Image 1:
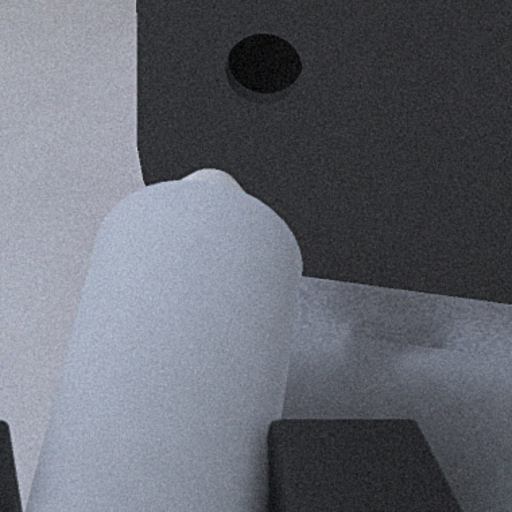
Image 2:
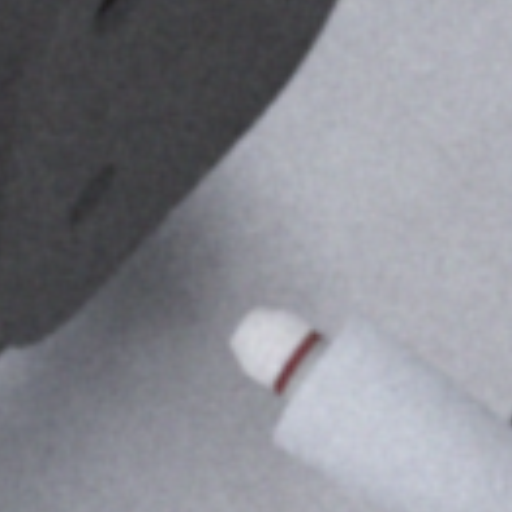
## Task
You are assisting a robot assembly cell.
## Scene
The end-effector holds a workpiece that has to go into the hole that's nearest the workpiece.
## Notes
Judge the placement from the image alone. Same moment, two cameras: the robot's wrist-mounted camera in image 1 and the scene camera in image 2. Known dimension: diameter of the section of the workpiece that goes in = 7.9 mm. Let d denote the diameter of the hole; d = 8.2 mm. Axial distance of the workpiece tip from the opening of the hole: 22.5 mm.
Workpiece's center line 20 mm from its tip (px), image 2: (400, 434)
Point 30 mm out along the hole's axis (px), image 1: (224, 244)
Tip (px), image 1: (211, 192)
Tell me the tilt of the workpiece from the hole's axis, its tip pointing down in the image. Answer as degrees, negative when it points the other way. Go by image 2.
+1
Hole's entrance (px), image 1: (263, 69)
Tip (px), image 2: (244, 326)
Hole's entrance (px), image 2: (92, 194)
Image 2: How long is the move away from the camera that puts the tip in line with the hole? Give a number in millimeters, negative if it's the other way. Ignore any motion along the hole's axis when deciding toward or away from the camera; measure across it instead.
+0.7
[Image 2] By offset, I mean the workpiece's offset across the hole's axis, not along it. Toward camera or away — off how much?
0.7 mm toward the camera.
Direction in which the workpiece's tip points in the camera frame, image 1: [0.18, -0.69, 0.71]
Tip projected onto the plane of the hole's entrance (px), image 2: (80, 208)
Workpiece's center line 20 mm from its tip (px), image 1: (178, 357)
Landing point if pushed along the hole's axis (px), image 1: (242, 71)
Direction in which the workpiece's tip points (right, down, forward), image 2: [-0.78, -0.54, 0.31]
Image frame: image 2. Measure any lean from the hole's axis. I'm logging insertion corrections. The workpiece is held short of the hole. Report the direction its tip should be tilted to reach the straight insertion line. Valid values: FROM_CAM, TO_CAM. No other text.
FROM_CAM
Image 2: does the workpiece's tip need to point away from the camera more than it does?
yes
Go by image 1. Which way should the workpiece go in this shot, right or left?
It should go right.
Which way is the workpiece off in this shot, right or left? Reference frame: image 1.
It's off to the left.
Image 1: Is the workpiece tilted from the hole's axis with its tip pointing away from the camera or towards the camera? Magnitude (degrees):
1 degree towards
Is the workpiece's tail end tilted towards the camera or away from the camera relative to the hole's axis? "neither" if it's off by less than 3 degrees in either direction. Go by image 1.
neither
